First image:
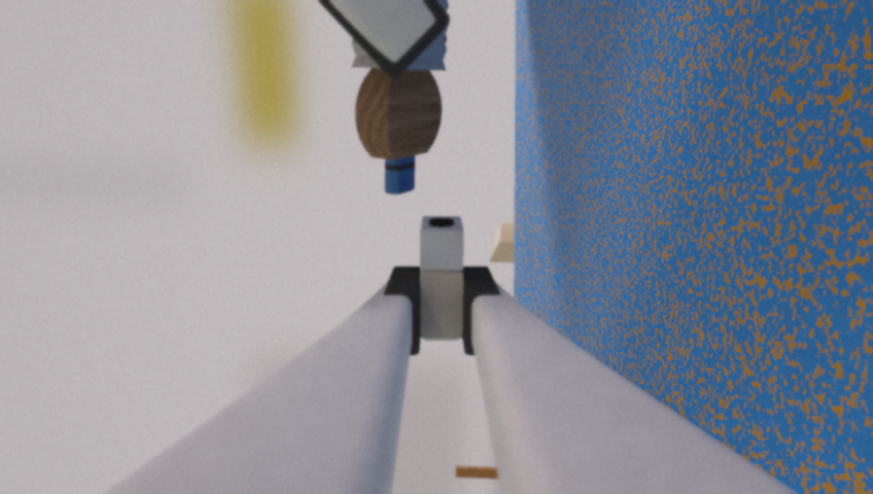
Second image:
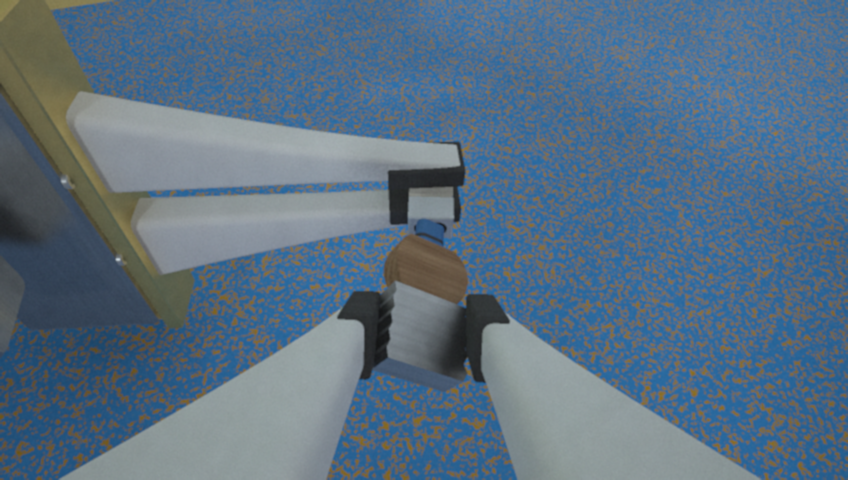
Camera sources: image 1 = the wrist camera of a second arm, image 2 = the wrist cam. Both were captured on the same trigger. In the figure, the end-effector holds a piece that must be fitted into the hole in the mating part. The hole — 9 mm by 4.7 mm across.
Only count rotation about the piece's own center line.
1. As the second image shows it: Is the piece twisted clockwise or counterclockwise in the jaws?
Clockwise
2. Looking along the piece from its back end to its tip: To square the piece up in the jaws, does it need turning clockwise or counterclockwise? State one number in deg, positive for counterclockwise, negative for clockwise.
+30
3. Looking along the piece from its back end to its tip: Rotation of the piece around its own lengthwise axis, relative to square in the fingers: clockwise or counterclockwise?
Clockwise
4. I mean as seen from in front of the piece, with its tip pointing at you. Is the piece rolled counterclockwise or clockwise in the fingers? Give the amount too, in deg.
Counterclockwise, 30 degrees
